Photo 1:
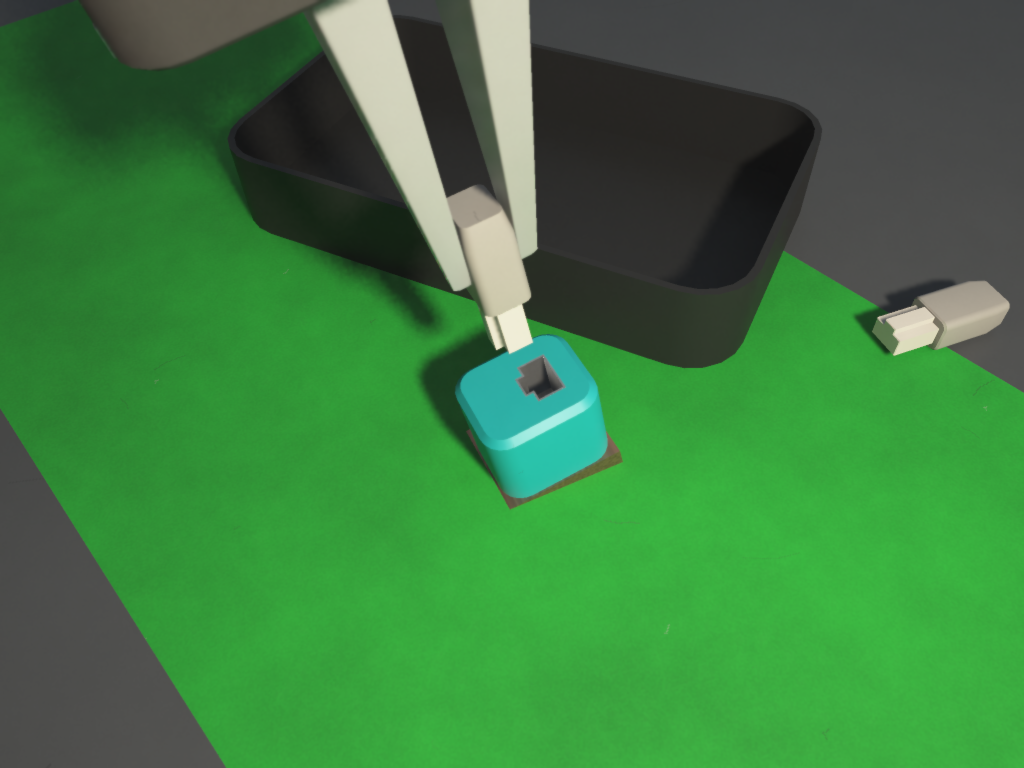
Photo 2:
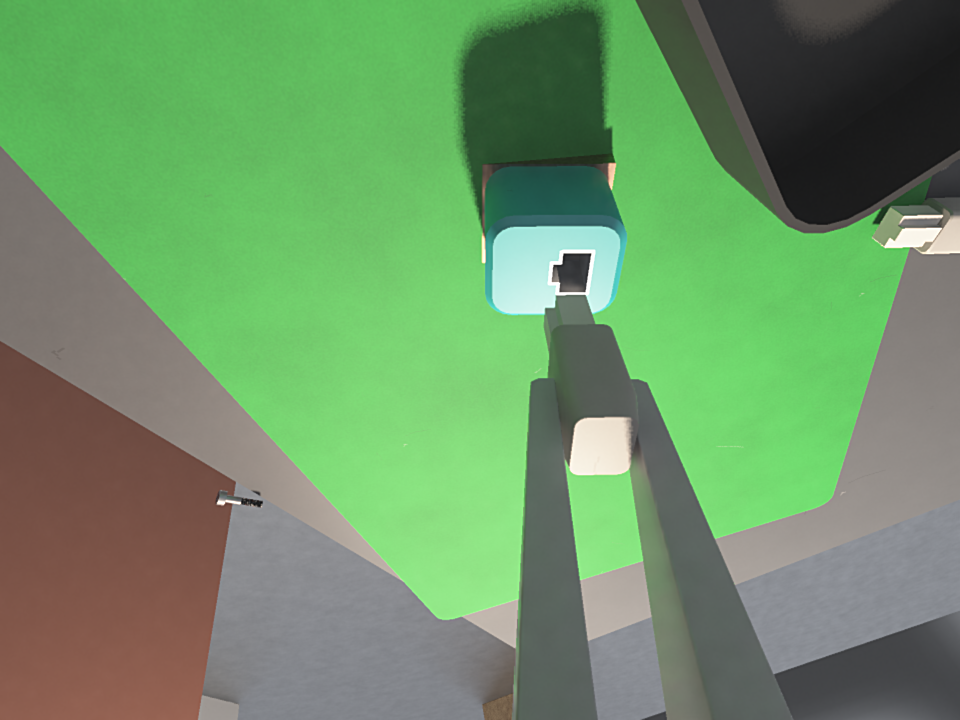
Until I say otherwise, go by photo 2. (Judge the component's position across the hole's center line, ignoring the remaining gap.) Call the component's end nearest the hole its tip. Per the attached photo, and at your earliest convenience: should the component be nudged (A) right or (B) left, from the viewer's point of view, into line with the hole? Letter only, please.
A
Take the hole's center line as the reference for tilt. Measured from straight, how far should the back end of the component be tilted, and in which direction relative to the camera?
5.8°, away from the camera
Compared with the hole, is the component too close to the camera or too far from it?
Too close
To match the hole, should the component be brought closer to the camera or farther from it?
Farther
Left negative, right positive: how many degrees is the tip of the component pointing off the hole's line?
-2.8°
